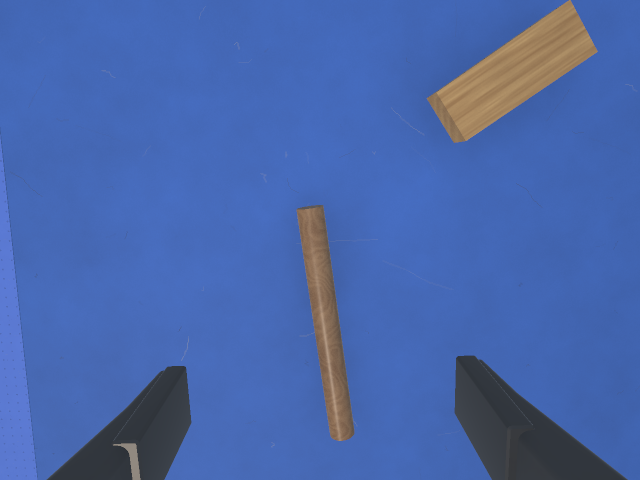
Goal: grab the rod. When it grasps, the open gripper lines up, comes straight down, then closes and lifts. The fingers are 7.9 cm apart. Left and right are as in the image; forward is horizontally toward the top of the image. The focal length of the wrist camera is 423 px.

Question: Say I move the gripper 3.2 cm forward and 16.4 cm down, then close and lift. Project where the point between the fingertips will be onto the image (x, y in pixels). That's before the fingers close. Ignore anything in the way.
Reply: (317, 215)

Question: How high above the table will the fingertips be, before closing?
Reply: 0.8 cm

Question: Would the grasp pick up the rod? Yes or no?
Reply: Yes

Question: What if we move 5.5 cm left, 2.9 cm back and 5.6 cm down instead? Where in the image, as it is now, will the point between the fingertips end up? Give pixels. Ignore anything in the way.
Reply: (195, 384)

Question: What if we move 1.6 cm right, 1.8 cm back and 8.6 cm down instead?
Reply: (350, 334)

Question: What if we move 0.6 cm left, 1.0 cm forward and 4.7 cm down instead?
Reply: (304, 305)

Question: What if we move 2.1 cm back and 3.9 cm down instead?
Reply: (320, 386)
